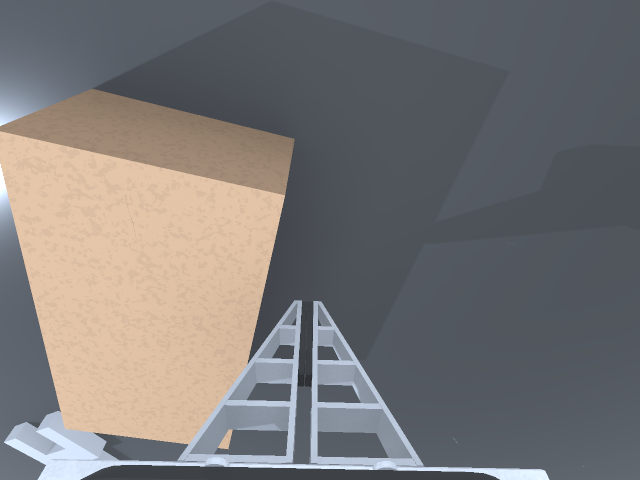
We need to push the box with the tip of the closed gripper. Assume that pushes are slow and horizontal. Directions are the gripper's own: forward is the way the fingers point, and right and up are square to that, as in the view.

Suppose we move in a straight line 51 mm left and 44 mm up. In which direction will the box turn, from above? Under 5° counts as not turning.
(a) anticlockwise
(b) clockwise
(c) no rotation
a

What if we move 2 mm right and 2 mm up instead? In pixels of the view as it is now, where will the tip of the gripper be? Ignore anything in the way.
(312, 304)

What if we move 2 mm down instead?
(306, 311)
